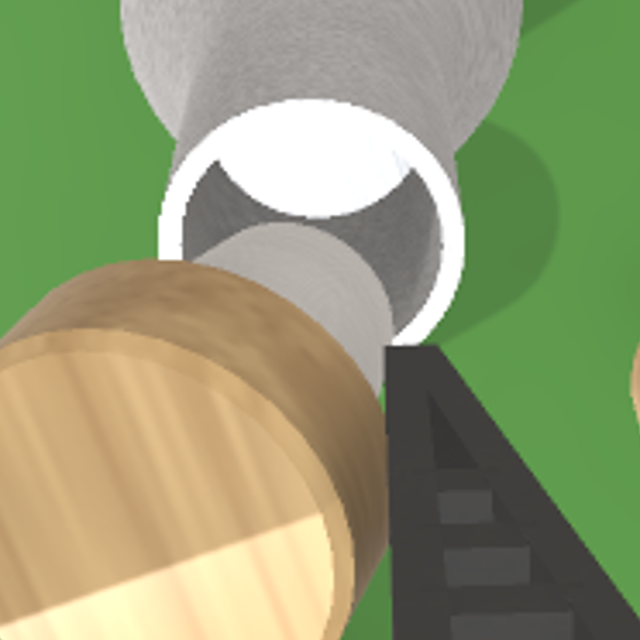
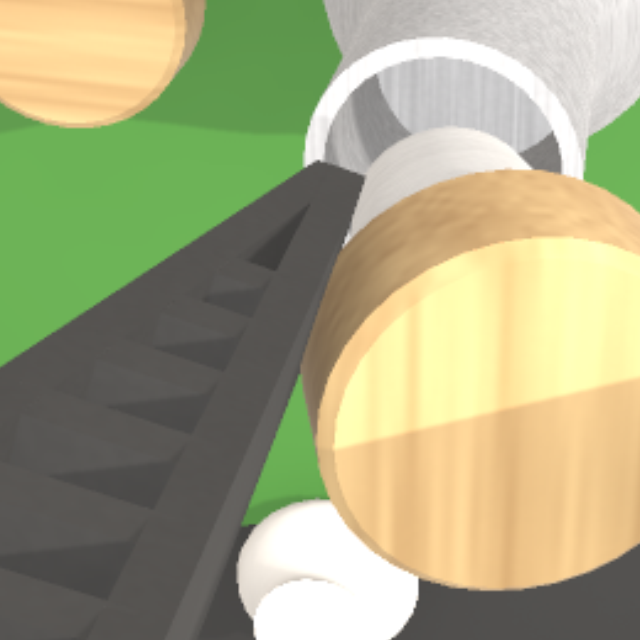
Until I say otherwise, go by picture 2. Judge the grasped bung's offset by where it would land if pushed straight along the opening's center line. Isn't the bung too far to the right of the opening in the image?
Yes

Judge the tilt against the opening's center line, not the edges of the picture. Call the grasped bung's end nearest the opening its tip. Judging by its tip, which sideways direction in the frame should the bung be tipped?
Right

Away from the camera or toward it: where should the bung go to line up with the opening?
Away from it
